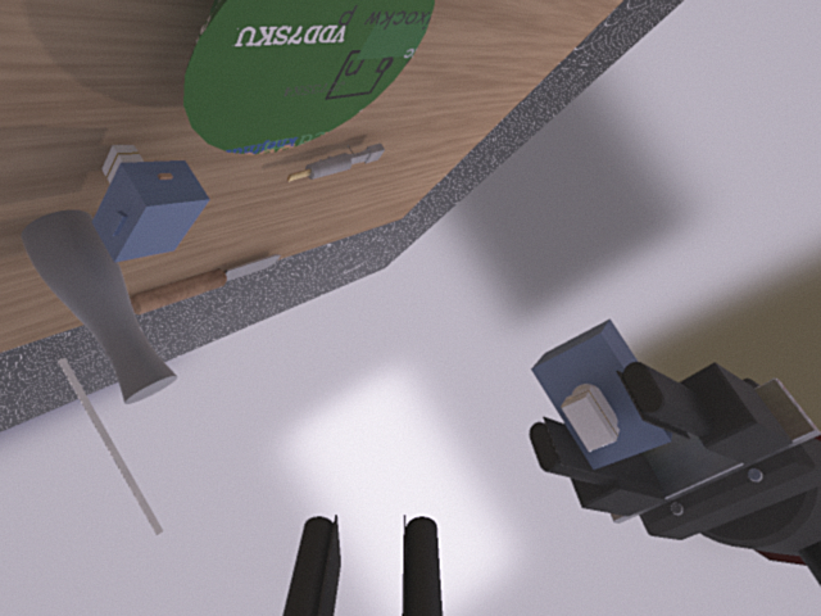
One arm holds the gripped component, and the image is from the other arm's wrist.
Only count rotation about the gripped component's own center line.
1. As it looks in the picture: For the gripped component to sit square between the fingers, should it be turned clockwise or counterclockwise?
counterclockwise
